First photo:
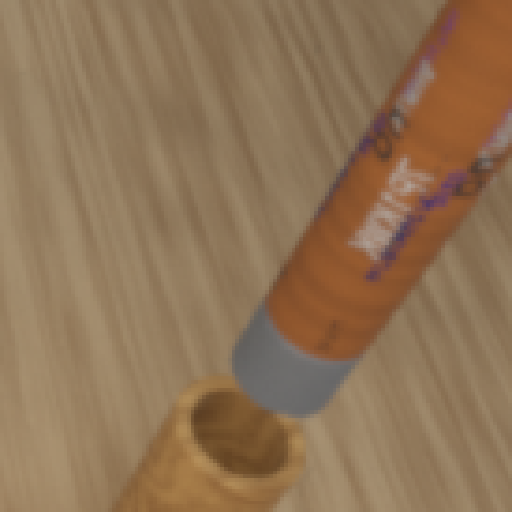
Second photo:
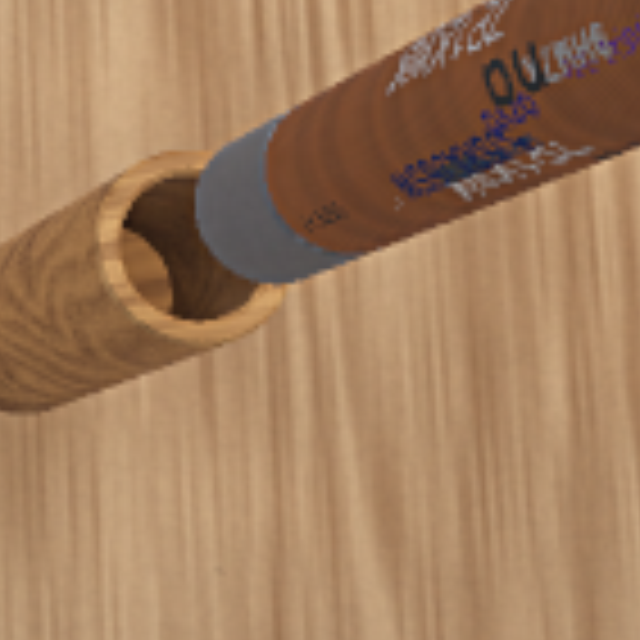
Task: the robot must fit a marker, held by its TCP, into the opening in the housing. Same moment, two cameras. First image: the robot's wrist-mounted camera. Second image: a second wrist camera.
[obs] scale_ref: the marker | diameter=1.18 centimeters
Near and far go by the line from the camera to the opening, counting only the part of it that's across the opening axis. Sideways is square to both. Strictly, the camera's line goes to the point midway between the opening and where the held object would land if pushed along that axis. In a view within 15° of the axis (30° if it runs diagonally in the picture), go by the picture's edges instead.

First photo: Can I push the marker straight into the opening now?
Yes. It's lined up and straight, so push it straight in.
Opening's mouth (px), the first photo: (240, 430)
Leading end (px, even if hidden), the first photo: (277, 377)
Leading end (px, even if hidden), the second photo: (265, 211)
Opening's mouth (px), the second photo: (195, 246)
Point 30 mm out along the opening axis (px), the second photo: (362, 167)
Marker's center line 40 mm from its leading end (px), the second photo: (538, 82)
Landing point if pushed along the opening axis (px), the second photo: (195, 245)
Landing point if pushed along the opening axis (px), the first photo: (241, 431)
